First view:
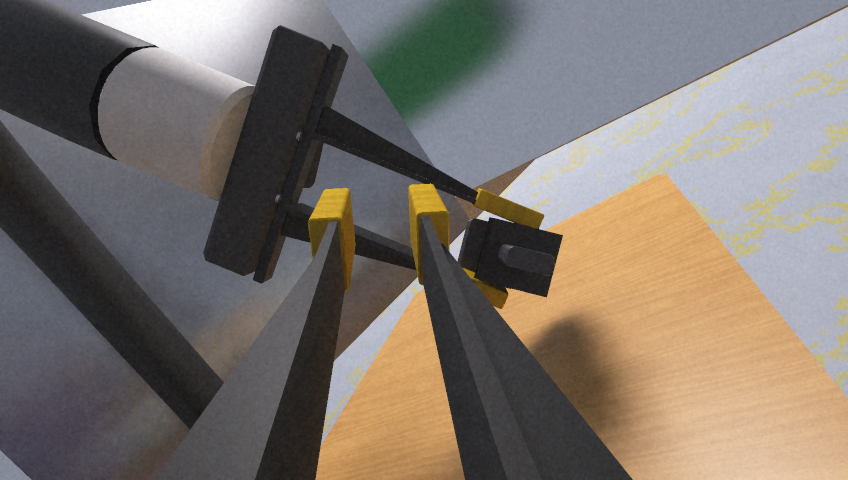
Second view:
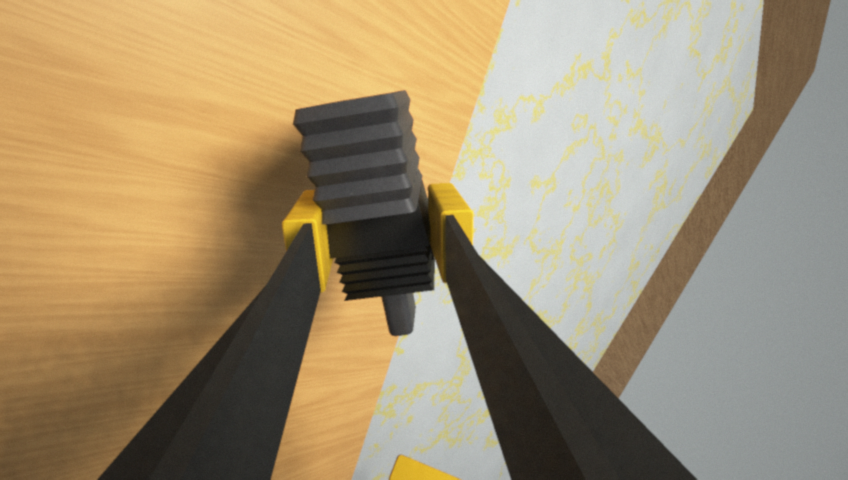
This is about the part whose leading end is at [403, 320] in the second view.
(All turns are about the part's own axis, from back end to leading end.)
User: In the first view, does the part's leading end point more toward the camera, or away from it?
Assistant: Toward

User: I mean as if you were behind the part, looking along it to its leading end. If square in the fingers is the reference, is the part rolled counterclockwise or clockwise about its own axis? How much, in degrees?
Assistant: Clockwise, 8 degrees

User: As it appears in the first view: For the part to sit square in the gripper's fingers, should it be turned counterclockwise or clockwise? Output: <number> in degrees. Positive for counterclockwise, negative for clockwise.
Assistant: -8

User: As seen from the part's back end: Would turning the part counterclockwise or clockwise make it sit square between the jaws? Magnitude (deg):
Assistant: Counterclockwise, 8 degrees

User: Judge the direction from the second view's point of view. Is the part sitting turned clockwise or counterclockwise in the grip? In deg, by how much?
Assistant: Clockwise, 8 degrees
